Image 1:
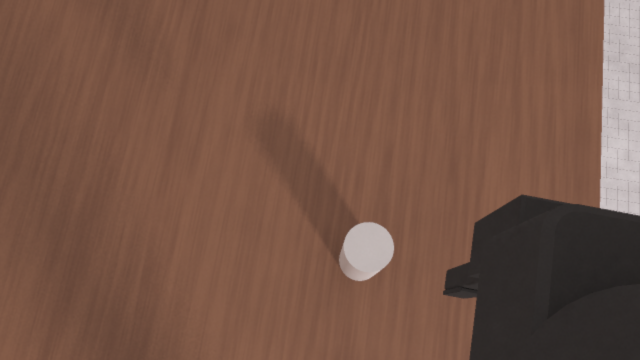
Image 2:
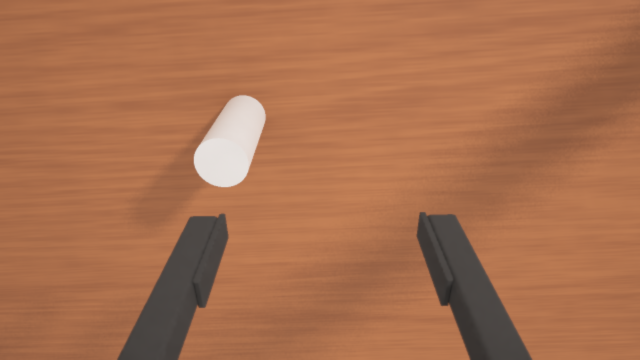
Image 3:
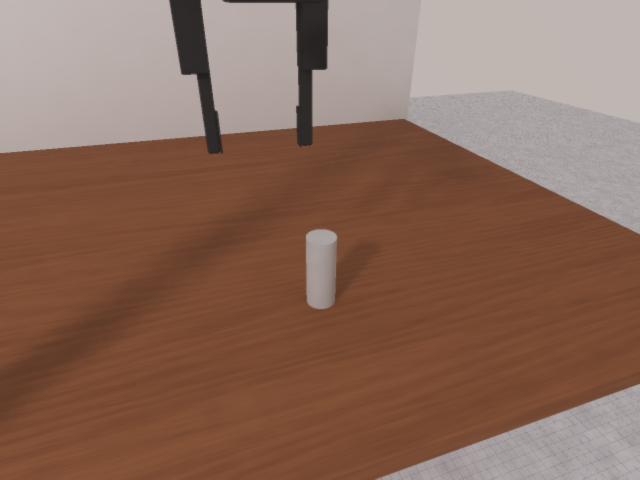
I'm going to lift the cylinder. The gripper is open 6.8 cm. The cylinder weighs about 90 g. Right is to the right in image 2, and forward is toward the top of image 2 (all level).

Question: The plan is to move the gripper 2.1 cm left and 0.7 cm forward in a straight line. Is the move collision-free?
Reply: Yes
